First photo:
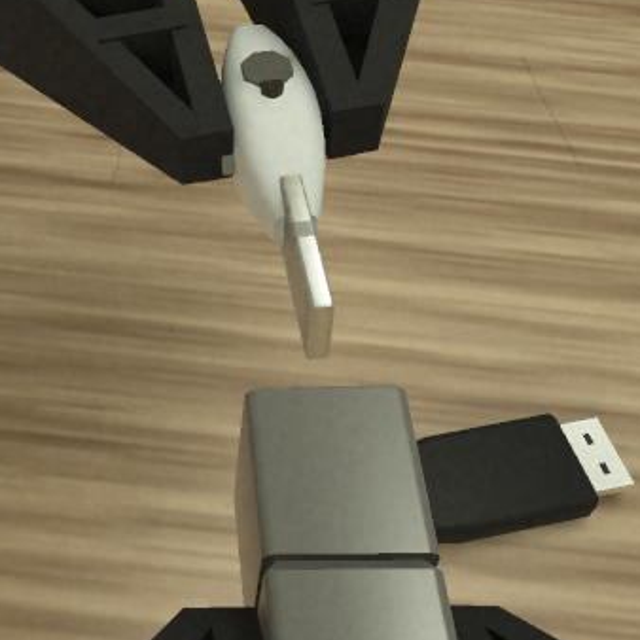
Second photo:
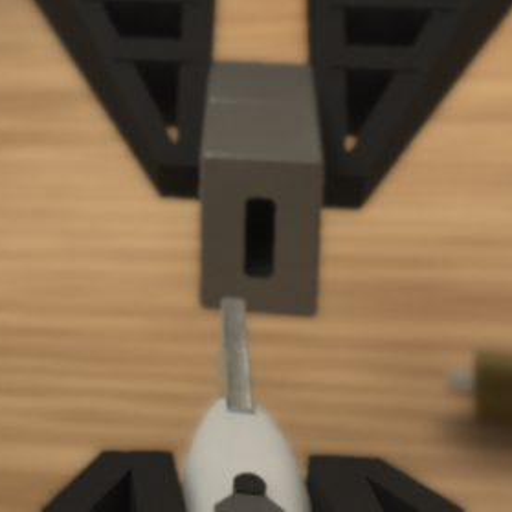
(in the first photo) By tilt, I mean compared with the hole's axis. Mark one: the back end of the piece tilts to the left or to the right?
left

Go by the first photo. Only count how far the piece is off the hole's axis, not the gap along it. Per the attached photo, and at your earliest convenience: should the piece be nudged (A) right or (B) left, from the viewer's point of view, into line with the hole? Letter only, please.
B

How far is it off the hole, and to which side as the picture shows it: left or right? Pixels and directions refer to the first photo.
1.7 mm to the right

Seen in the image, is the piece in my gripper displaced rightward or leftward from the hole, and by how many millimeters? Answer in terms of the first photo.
Rightward, 1.7 mm

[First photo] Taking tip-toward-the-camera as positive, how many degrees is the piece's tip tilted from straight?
2 degrees

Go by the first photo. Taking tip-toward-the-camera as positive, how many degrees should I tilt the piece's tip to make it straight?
-2 degrees

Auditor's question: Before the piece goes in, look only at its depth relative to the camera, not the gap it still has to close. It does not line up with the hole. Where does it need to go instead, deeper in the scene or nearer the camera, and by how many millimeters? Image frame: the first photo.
Nearer the camera, 3.2 mm
